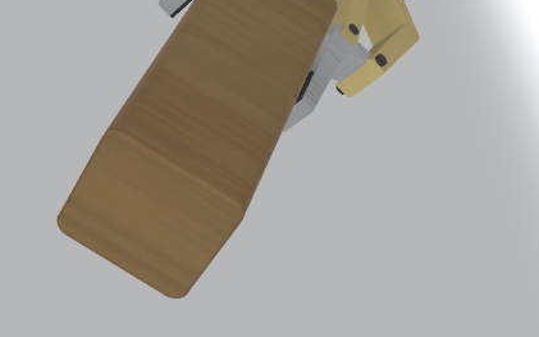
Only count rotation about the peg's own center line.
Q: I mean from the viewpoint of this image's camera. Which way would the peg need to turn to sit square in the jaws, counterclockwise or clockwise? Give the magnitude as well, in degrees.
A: Clockwise, 16°

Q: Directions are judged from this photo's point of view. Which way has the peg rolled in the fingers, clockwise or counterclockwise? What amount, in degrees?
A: Counterclockwise, 16°
